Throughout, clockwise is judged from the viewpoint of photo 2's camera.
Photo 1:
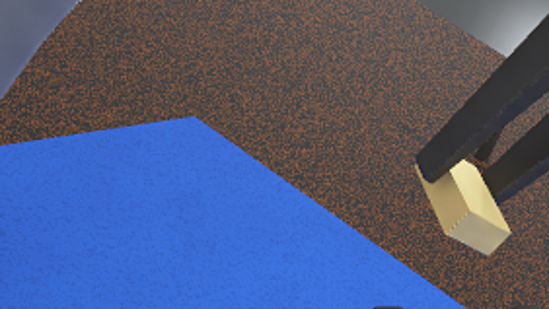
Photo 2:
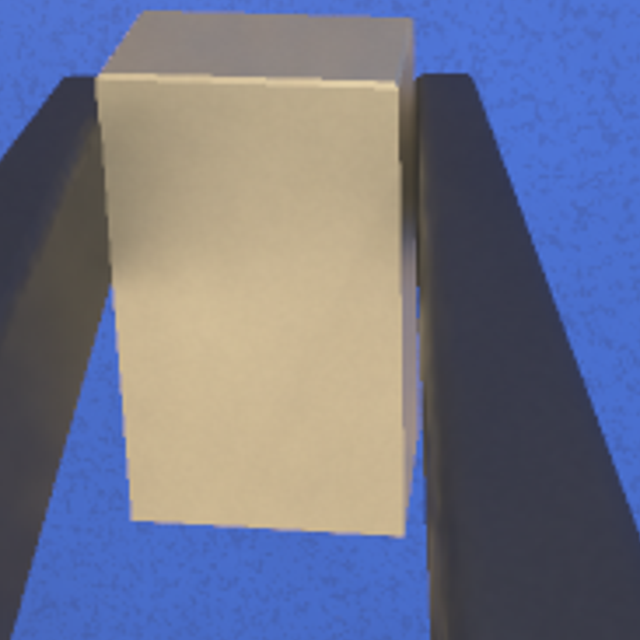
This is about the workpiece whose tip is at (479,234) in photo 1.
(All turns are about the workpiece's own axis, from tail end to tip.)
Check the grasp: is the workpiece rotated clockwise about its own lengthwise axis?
Yes
